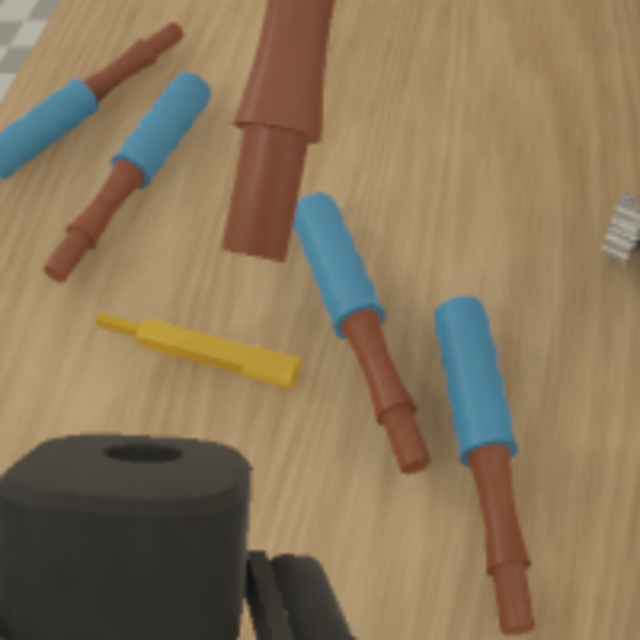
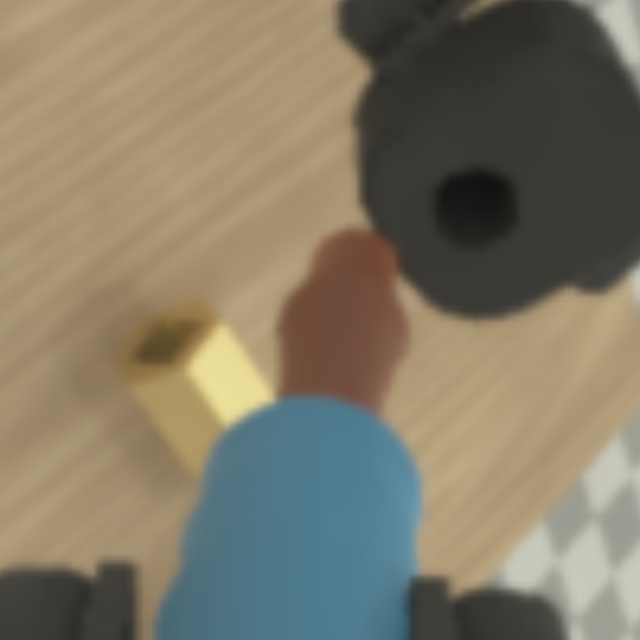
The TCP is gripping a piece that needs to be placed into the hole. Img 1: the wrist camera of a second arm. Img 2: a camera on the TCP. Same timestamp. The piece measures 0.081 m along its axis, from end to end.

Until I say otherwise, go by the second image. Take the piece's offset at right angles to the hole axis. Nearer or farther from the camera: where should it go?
farther
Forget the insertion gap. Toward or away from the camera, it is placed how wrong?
Too much toward the camera
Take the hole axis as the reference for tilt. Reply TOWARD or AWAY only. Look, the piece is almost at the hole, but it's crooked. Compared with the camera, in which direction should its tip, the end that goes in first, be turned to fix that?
TOWARD
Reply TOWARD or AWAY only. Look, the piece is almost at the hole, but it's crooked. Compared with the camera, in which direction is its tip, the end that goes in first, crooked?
AWAY
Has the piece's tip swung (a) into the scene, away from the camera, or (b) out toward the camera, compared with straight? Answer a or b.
a
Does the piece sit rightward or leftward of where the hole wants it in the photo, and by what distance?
Leftward, 11.2 mm
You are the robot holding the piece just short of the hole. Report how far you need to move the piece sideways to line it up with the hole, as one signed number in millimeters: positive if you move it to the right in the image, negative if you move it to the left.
+11.2 mm
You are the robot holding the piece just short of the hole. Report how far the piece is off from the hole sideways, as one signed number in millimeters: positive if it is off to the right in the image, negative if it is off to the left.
-11.2 mm
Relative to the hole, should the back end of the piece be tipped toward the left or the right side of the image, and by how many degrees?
Toward the right side, 5 degrees
